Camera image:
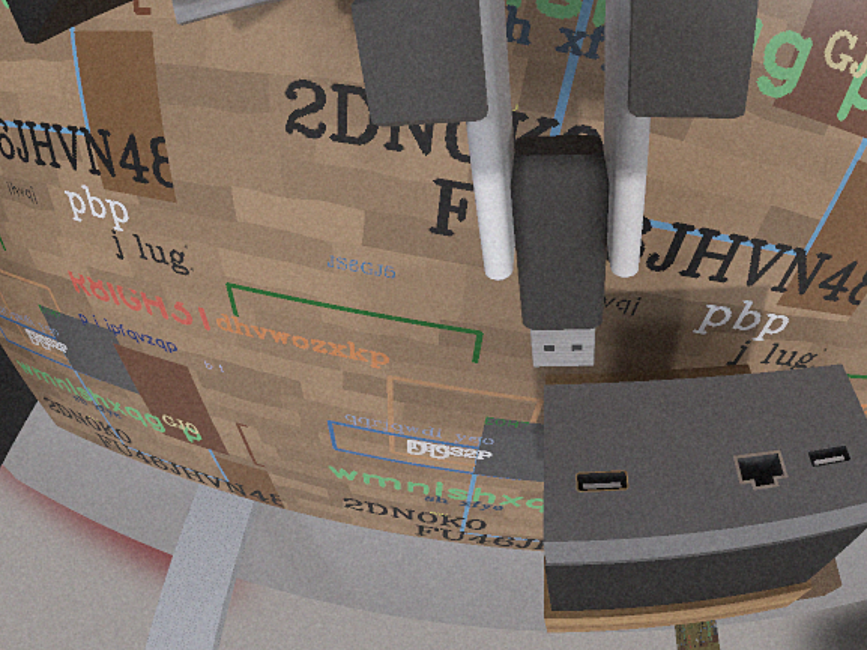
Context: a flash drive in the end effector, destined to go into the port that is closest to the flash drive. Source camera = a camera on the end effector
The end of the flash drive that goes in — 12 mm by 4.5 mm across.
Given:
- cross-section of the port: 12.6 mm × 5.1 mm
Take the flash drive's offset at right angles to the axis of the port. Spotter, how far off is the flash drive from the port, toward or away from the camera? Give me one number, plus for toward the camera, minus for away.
-5.6 mm
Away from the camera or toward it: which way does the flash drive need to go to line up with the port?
toward
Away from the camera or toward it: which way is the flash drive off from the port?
away
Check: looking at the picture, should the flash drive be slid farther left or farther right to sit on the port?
Farther right
